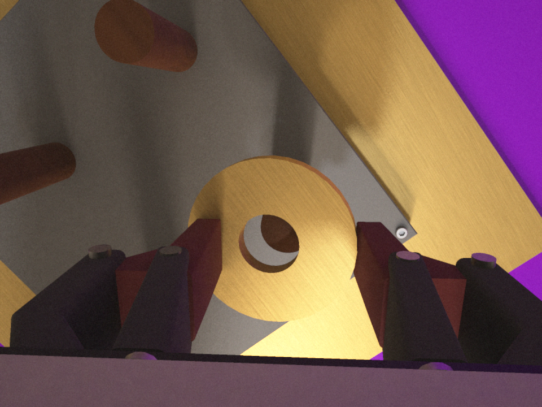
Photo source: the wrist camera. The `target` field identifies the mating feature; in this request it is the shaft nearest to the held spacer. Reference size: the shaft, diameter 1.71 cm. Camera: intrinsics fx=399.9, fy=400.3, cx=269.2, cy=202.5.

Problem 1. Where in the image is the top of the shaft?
(287, 227)
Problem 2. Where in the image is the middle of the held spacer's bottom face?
(272, 237)
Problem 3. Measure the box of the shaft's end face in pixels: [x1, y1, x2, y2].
[260, 201, 315, 252]
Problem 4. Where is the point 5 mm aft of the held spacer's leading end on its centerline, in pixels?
(268, 243)
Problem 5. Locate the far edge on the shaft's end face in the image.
(285, 252)
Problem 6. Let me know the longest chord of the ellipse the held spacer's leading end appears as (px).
166
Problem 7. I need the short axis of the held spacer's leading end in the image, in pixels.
152
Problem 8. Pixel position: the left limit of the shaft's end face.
(260, 225)
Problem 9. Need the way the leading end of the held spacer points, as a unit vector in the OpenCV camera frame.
[0.22, -0.26, 0.94]
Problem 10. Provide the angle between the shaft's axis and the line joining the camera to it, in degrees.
19
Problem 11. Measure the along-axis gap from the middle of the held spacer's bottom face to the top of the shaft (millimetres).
7.2
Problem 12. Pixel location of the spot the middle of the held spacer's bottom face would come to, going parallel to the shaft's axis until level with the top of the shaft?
(273, 229)
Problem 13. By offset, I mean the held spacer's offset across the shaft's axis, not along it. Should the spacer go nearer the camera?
Yes
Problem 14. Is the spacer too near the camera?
No
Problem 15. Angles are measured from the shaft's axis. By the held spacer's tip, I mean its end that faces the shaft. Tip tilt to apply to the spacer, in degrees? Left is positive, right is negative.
+10°
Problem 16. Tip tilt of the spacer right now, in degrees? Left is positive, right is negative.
-10°
